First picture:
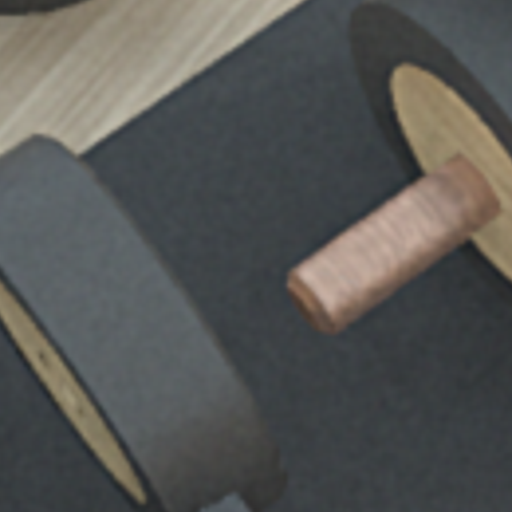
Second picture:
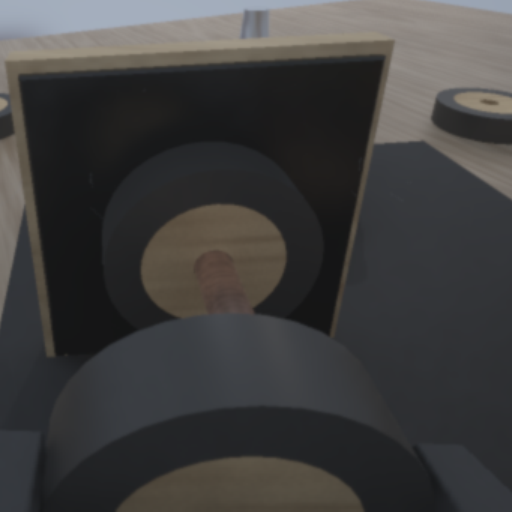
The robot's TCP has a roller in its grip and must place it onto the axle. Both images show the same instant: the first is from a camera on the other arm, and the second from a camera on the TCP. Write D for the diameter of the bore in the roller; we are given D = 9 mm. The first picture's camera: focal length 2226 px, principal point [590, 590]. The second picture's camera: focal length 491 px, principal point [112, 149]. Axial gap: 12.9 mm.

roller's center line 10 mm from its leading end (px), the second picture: [226, 504]
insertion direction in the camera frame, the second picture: [-0.04, -0.43, 0.90]
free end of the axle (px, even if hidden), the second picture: [247, 360]
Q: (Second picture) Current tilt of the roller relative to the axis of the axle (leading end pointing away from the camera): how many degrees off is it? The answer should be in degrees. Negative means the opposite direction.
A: 1.1
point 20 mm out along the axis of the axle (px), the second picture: [288, 478]
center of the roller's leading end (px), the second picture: [211, 433]
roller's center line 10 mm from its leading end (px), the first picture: [91, 364]
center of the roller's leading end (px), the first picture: [164, 316]
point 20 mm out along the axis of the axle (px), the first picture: [162, 410]
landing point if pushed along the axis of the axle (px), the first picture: [254, 252]
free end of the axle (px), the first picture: [303, 309]
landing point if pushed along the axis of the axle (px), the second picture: [194, 363]
